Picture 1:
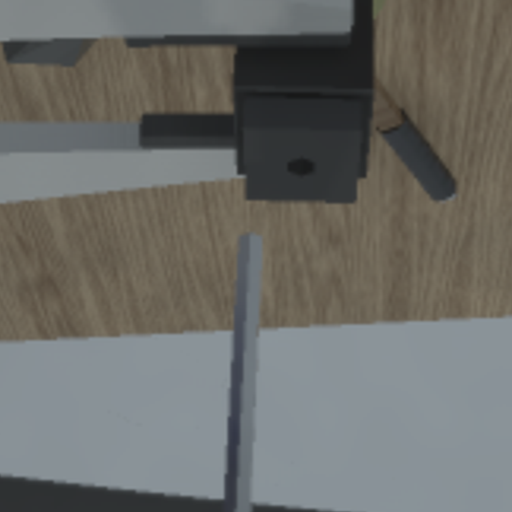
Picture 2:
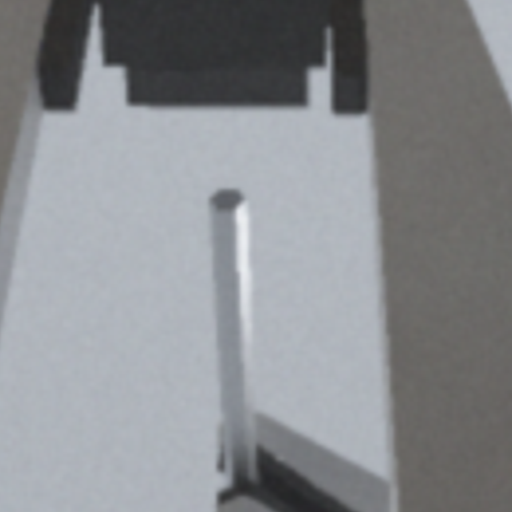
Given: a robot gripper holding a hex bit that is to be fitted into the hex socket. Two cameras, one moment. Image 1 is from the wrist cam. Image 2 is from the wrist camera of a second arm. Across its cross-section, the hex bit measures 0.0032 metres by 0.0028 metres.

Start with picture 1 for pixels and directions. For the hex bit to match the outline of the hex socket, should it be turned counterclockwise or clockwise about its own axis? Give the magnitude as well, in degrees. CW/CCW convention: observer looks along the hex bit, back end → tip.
Hard to tell from this view: probably between 4° clockwise and 25° counterclockwise. A closer look or another angle would help.

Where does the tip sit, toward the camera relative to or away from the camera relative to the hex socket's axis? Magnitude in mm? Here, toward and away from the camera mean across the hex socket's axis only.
0.3 mm toward
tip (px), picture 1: [250, 239]
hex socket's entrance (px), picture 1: [301, 167]
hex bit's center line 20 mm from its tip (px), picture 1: [243, 389]
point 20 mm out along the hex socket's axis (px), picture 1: [297, 305]
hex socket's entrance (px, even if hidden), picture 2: [220, 56]
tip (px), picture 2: [227, 197]
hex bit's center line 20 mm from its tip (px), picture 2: [234, 349]
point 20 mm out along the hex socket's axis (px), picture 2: [227, 225]
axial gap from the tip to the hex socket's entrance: 11.3 mm
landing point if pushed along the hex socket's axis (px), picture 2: [223, 97]
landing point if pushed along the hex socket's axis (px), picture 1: [255, 163]

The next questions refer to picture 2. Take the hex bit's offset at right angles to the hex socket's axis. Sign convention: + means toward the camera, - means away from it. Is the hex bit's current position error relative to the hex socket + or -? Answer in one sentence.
The error is +.

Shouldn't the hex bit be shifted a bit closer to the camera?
No
